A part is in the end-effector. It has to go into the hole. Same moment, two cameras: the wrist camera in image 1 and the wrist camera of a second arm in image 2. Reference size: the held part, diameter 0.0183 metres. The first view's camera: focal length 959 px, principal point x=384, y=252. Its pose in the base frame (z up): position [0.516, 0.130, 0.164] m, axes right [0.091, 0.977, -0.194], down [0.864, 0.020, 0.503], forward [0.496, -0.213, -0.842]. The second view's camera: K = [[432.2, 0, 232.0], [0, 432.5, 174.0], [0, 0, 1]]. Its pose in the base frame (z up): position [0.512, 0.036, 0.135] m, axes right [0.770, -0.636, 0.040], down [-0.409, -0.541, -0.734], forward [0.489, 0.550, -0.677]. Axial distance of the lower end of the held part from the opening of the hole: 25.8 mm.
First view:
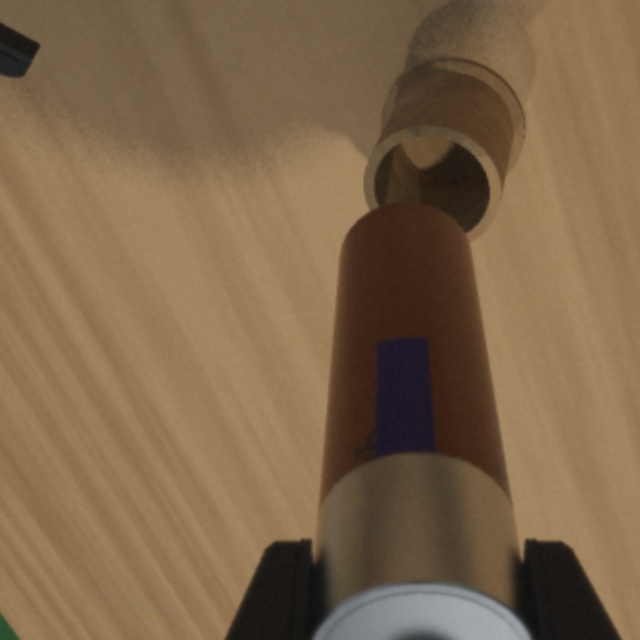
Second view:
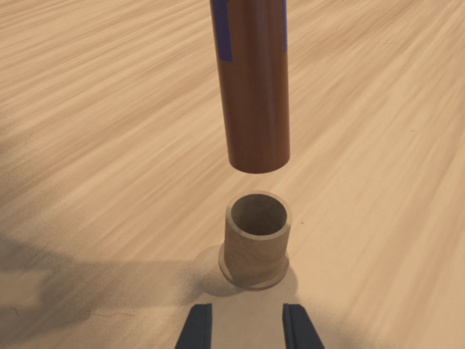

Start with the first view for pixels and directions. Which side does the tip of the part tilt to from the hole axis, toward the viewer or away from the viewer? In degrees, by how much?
Away, 5°
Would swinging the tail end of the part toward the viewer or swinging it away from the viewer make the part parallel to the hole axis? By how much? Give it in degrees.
Away, 5°
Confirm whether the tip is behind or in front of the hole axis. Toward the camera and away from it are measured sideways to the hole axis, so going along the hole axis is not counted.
In front
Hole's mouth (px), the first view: x=431, y=190
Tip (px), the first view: x=405, y=260
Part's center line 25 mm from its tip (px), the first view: x=409, y=367
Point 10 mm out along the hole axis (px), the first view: x=421, y=219
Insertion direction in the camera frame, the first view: [0.19, -0.50, 0.84]
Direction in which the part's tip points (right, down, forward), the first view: [0.00, -0.49, 0.87]
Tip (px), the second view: x=259, y=157
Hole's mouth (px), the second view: x=259, y=213
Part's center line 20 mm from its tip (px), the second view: x=254, y=94
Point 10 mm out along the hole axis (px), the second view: x=261, y=192
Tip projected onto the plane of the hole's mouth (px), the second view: x=253, y=215
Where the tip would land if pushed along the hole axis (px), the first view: x=433, y=178
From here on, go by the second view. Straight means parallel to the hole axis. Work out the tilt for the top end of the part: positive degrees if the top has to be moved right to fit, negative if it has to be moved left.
+9°
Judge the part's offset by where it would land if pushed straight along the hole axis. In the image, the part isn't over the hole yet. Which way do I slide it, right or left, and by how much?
Right, 2 mm
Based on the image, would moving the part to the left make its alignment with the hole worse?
Yes
